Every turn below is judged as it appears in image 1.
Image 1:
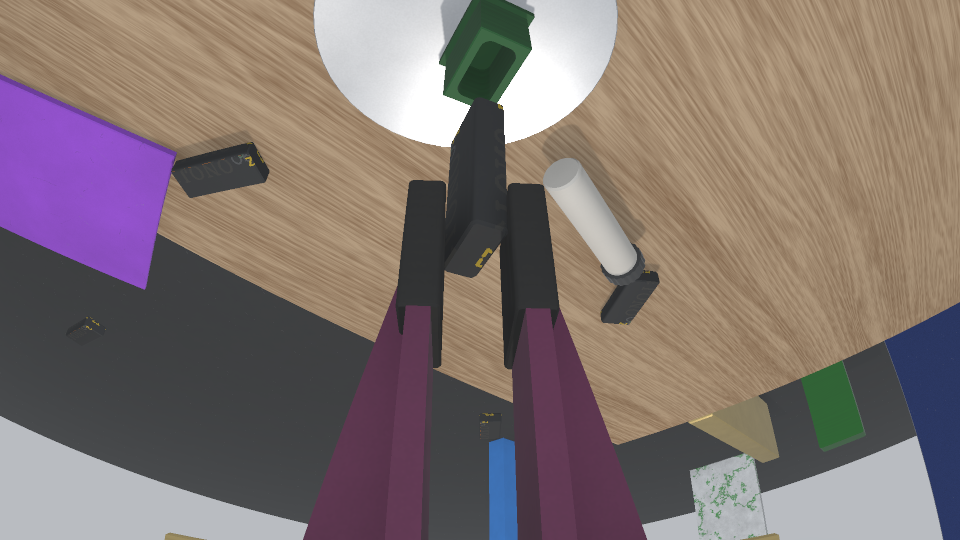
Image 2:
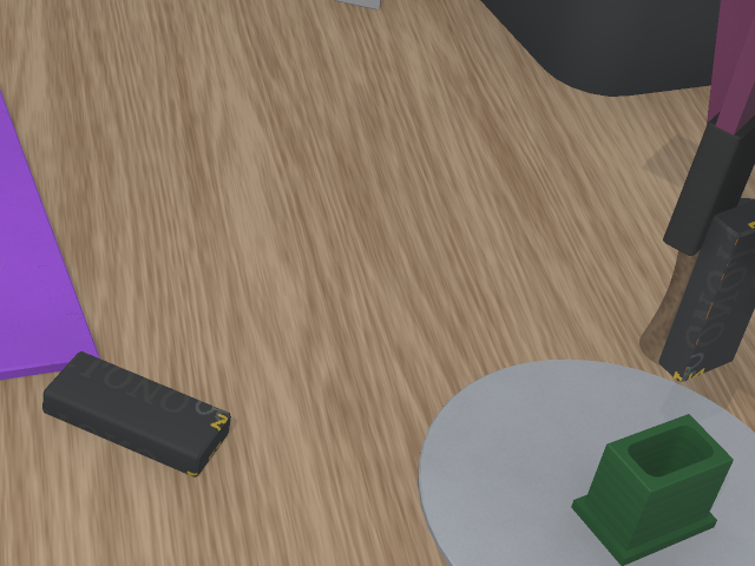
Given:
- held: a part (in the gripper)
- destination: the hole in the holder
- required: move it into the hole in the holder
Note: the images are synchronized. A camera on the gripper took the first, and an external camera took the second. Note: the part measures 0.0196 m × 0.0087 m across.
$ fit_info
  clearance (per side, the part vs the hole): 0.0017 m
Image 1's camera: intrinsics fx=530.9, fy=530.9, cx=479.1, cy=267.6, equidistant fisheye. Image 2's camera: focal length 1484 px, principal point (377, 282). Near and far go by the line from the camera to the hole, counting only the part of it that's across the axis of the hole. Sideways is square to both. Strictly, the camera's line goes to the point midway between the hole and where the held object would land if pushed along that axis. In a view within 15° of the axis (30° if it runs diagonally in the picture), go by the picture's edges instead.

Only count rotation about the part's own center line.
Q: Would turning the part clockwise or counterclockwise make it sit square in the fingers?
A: counterclockwise
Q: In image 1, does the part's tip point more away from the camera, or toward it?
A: away
